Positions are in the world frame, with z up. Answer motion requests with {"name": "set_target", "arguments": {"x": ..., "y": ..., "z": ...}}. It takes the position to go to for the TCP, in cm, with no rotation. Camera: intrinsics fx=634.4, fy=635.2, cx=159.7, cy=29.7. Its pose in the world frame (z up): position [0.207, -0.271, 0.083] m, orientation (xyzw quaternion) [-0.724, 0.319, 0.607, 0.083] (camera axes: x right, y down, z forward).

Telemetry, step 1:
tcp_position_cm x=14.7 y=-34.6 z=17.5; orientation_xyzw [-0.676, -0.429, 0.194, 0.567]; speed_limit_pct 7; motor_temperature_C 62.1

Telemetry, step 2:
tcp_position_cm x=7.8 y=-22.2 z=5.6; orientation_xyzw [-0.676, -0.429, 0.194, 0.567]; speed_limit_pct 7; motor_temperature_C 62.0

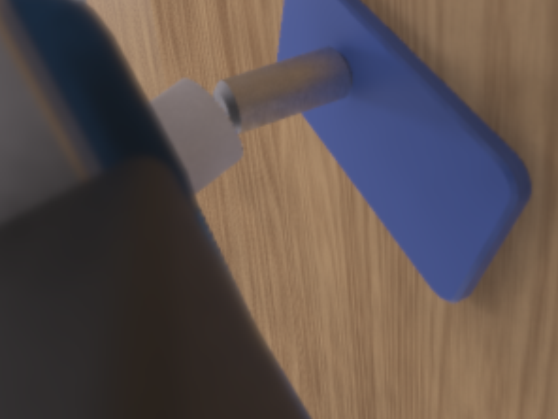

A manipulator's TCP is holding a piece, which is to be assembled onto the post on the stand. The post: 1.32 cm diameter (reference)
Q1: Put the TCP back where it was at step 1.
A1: {"name": "set_target", "arguments": {"x": 14.7, "y": -34.6, "z": 17.5}}
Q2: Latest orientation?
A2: [-0.676, -0.429, 0.194, 0.567]
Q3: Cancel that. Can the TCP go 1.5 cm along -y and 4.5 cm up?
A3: {"name": "set_target", "arguments": {"x": 7.8, "y": -23.7, "z": 10.1}}
